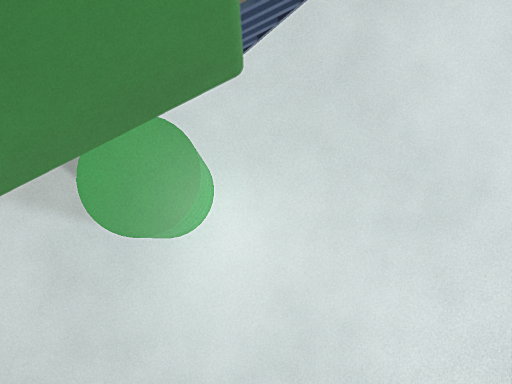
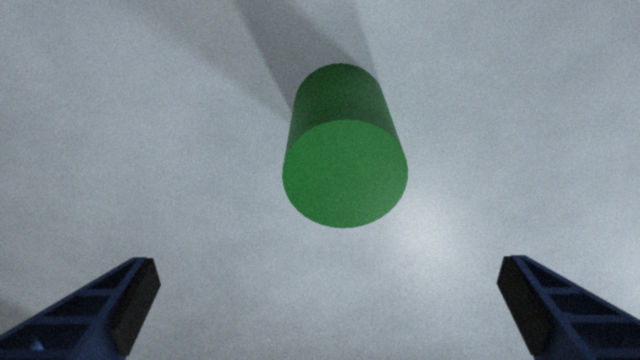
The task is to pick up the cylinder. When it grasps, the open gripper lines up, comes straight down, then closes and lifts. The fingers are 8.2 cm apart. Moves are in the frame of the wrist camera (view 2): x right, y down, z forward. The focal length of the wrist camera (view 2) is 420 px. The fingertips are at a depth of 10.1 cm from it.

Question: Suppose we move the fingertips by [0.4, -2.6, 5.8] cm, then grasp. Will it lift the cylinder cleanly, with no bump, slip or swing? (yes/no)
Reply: yes

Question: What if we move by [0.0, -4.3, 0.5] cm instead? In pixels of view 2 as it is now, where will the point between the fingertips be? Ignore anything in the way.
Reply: [327, 93]

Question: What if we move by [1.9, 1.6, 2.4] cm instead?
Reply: [391, 308]
